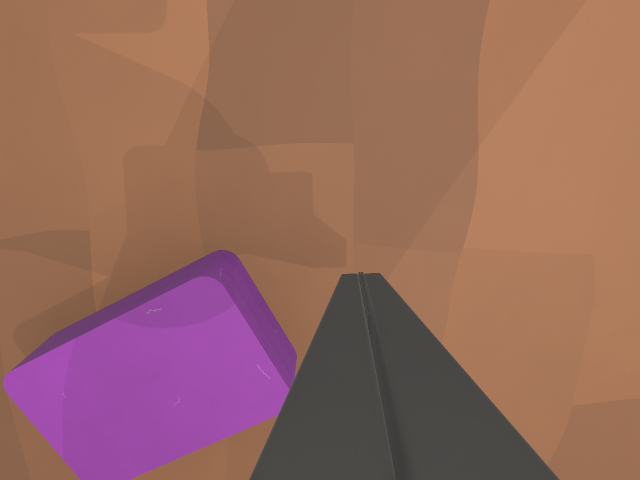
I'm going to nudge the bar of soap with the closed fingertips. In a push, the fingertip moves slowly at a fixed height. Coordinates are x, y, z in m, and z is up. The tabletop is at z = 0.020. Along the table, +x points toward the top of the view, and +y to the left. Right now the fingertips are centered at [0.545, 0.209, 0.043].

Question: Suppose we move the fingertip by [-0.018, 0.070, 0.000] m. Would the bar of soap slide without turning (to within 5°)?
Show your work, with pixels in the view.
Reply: The push goes from [360, 287] to [163, 332].
In the view, it goes mostly left.
The center of mass is at [161, 370]. Projected to the push's height, it's at [152, 385].
The push's line passes above the center of mass.
Pushing left, above the center of mass, turns it counterclockwise.
Answer: No

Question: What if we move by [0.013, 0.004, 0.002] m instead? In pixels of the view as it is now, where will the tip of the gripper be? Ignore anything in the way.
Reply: [350, 253]

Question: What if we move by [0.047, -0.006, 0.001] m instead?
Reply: [385, 147]
